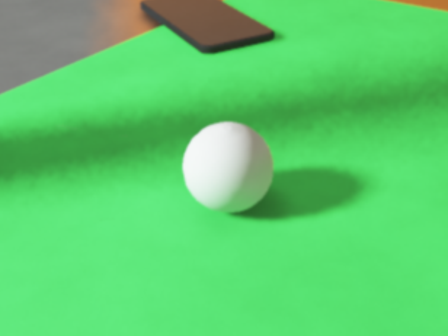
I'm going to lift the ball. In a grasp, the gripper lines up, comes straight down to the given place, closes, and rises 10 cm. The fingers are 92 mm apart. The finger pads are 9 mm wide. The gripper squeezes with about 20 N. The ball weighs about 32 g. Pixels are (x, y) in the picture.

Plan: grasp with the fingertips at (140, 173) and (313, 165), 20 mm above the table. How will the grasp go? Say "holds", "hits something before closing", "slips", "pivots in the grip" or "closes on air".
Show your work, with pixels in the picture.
Way in: clear.
The fingers overlap it by 27 mm from their tips.
Width at the pads: 46 mm
Once gripped, the pads press on it head-on.
Weight: about 32 g
Center of mass: (228, 167), 4 mm horizontally from the middle of where it's gripped
The pads can hold that.
Answer: holds
